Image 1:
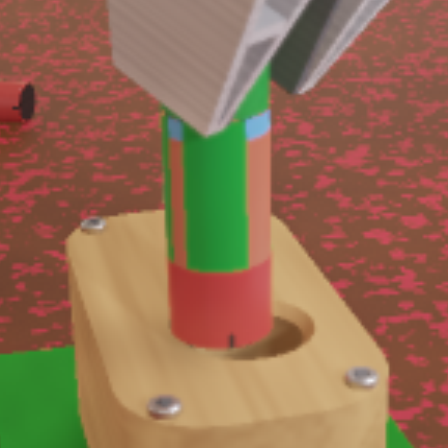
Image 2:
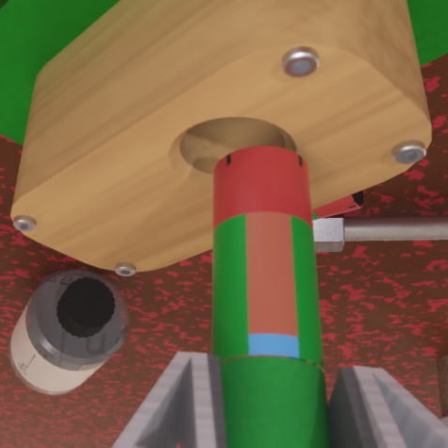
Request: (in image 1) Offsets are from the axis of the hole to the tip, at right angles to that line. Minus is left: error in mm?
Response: -3.6 mm

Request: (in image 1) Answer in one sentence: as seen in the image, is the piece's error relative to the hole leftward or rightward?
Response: Its error is leftward.

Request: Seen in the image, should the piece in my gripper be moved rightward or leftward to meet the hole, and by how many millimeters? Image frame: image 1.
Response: Rightward, 3.6 mm

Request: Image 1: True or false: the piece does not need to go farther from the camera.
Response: False

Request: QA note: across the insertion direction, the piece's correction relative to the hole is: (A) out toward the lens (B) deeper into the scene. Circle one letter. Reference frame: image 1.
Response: B
